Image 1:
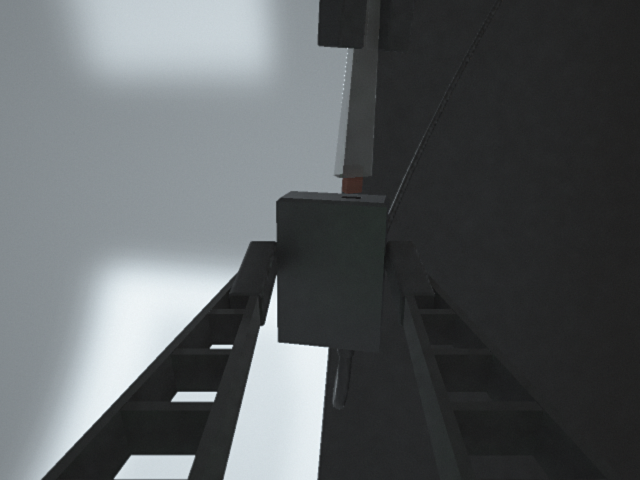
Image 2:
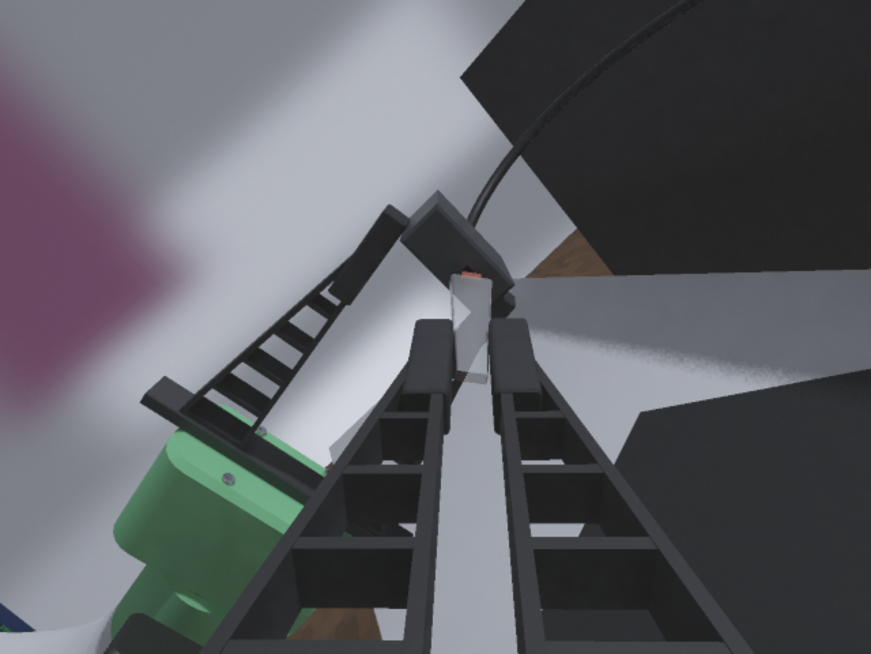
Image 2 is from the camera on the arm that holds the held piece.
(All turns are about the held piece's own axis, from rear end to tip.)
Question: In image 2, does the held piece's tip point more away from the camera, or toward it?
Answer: away

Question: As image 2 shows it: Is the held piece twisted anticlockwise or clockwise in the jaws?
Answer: clockwise

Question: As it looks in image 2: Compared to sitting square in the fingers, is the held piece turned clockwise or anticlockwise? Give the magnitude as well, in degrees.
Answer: clockwise, 9°

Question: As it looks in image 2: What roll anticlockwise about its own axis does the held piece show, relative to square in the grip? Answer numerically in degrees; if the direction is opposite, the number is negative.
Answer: -9
